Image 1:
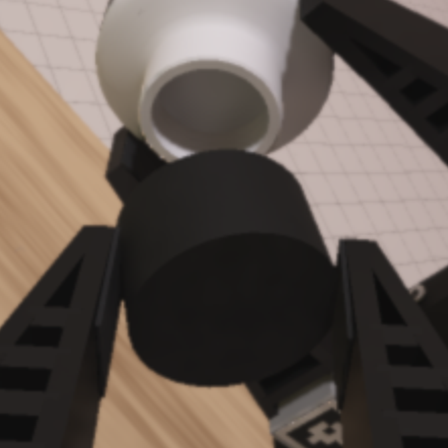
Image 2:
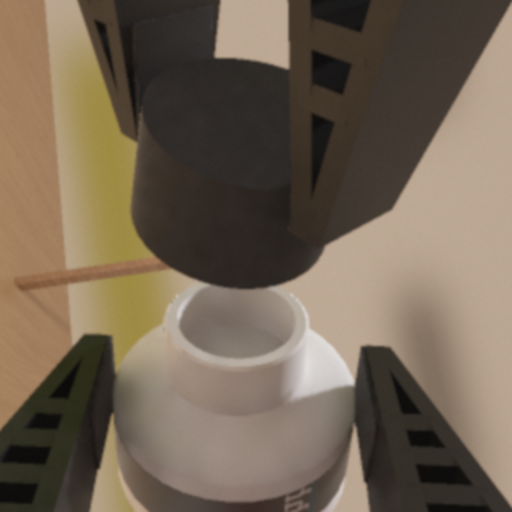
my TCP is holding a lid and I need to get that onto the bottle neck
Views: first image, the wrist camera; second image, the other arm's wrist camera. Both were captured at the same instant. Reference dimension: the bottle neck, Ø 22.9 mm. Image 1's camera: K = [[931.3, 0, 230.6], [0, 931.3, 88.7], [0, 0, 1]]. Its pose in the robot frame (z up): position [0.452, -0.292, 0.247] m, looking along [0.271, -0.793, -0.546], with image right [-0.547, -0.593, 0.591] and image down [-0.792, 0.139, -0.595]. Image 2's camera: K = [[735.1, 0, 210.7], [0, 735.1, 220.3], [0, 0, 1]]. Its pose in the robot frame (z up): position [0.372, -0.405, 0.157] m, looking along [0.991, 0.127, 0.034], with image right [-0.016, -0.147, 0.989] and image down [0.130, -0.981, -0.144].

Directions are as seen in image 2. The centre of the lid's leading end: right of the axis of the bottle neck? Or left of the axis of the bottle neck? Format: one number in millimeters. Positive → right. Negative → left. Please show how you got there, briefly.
Leading end at [229, 216], bottle neck at [236, 317]
Gap along the axis ≈ 21.1 mm
Pushed straight on, it lands at [226, 332]
Its miss has a component of 9.5 px left
Scale that way ≈ 6.42 px/mm
Offset = 9.5 / 6.42 = 1.5 mm
Final answer: -1.5

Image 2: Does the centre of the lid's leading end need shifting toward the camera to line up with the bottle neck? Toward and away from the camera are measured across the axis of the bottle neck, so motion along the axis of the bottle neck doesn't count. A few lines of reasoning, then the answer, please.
Image 2: leading end at [229, 216], bottle neck at [236, 317]
Image 1: leading end at [212, 226], bottle neck at [209, 119]
Let g be the gap along the axis, d the offset away from image 2's camera, and s the offset to the right in image 2
s ≈ -1.5 mm
In image 2 it looks 13.9 mm out along the axis: 0.77 g + 0.64 d + 0.01 s = 13.9
In image 1 it looks 14.9 mm out along the axis: 0.58 g - 0.53 d - 0.62 s = 14.9
Solving: g = 20.9 mm, d = -3.4 mm
Final answer: No

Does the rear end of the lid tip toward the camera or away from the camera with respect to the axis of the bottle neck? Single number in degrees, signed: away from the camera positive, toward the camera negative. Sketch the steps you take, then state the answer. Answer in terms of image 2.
If it were straight, the lid would be seen about 58° from end-on
It's seen about 48° from end-on
Its rear end leans 58 - 48 = 10° toward the camera, so its leading end points away from the camera
Final answer: -10
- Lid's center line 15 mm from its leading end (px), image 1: [233, 304]
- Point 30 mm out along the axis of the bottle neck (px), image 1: [197, 250]
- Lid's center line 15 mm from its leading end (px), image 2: [250, 128]
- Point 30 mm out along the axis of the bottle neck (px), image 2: [242, 146]
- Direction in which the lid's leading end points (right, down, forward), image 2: [-0.15, 0.72, 0.67]
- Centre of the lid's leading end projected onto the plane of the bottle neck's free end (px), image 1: [219, 137]

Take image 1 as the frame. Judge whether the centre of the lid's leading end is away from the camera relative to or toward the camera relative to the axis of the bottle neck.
Away

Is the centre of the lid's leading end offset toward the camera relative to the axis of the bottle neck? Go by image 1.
No
